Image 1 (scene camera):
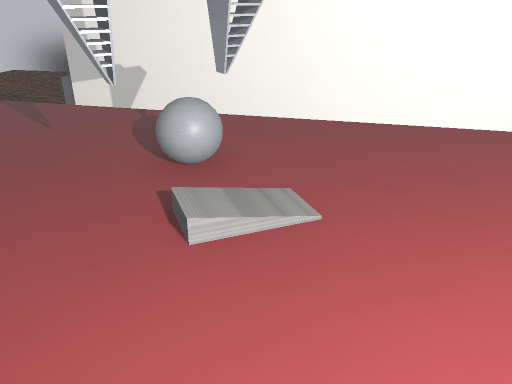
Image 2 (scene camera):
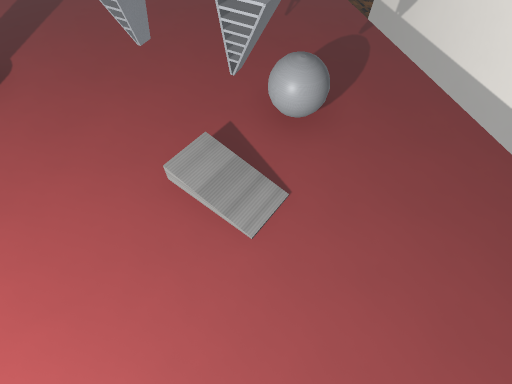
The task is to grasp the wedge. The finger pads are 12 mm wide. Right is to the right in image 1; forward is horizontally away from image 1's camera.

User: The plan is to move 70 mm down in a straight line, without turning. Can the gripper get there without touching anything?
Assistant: Yes
